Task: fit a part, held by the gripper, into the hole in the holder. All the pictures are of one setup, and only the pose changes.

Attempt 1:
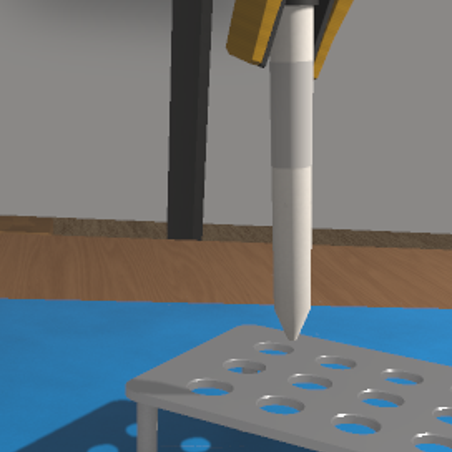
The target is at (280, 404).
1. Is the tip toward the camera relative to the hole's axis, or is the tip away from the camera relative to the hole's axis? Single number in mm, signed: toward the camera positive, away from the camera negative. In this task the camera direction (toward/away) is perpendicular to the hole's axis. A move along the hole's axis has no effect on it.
0.7
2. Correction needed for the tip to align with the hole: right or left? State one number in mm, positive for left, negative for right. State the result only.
1.2
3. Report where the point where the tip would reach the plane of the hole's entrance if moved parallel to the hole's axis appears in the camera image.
(285, 406)

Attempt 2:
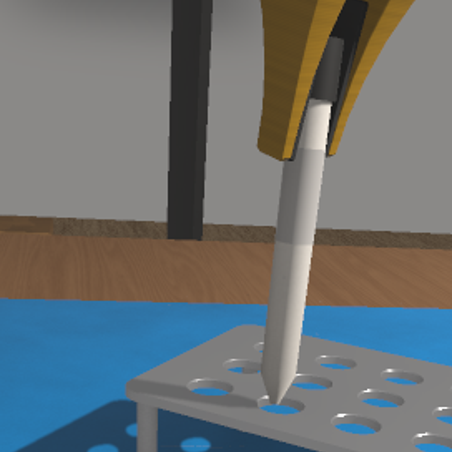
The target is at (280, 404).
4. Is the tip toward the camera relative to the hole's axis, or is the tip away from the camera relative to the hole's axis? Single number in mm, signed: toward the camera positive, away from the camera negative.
2.1
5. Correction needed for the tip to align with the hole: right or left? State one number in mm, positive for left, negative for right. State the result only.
-1.4
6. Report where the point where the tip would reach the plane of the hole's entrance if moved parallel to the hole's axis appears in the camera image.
(274, 407)

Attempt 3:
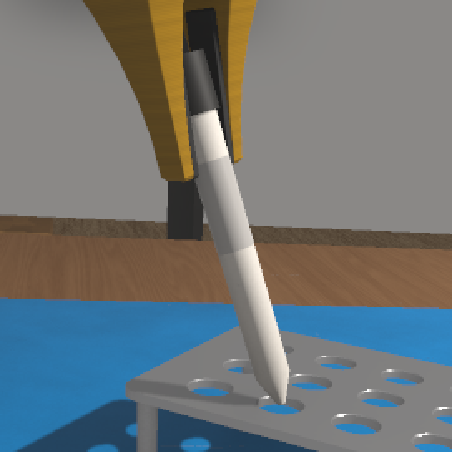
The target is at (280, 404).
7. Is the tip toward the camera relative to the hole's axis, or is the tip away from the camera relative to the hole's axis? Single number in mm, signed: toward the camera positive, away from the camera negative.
0.6
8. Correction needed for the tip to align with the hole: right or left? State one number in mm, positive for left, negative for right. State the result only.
0.2
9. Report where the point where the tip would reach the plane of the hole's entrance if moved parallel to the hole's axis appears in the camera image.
(280, 405)

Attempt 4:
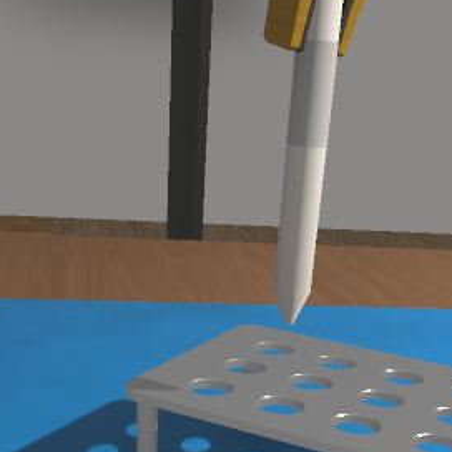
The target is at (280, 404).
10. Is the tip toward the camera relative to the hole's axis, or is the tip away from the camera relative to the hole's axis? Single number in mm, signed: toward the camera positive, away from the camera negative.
0.0
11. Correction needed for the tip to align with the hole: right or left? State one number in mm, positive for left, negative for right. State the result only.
0.0
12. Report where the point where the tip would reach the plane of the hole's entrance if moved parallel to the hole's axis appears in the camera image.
(280, 404)

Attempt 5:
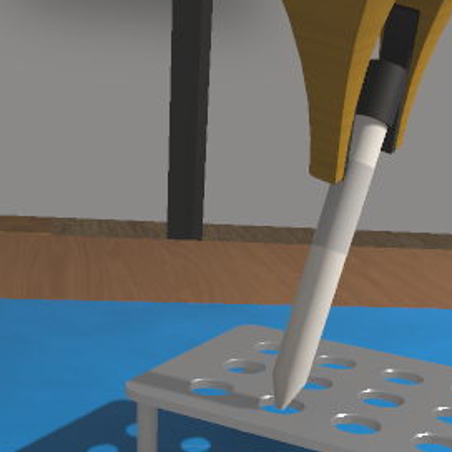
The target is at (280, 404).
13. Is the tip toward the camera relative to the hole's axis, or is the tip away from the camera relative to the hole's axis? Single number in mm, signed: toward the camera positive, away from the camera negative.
3.5
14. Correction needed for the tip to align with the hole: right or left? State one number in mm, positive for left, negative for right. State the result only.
-0.1
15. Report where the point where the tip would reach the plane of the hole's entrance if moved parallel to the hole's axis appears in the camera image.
(279, 410)

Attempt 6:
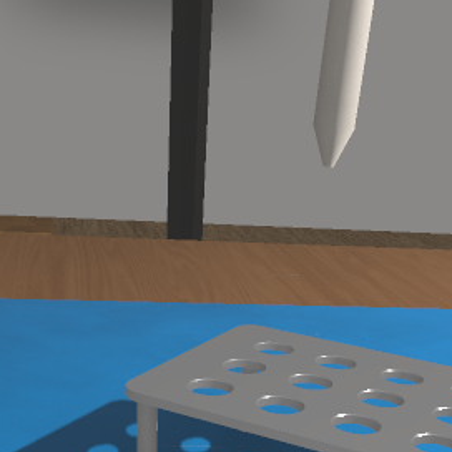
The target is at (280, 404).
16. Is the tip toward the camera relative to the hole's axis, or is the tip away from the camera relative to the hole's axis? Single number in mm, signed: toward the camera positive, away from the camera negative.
3.3
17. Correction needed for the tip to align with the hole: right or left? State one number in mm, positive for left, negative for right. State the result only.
4.8
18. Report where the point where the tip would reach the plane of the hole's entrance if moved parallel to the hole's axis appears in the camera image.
(299, 411)

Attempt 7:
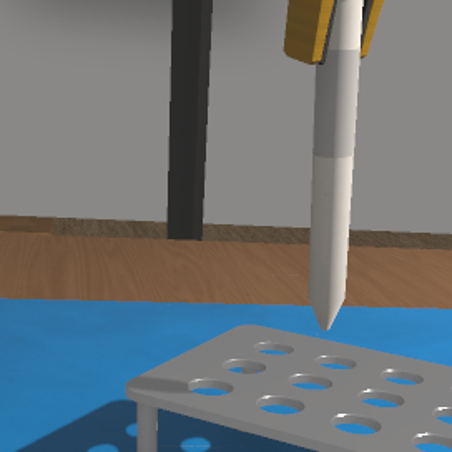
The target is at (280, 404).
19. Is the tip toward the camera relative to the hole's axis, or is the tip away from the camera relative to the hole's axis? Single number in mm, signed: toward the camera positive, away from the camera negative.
-1.2
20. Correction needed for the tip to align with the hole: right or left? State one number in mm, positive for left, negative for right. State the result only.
8.2
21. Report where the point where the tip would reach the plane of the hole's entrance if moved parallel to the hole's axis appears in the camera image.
(315, 406)

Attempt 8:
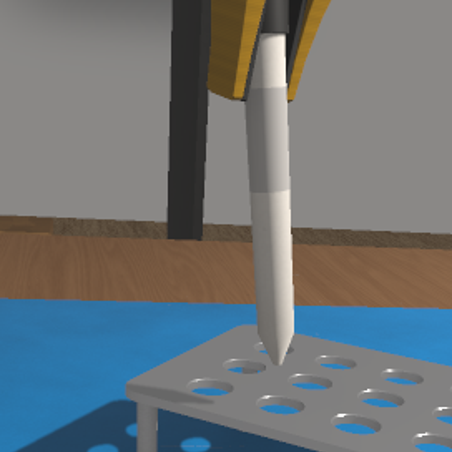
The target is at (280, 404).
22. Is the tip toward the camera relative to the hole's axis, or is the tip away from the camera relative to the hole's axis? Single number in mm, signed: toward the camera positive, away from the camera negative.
4.5
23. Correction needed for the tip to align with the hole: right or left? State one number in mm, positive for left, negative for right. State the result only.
-1.6
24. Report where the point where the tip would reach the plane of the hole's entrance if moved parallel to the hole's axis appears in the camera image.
(272, 411)
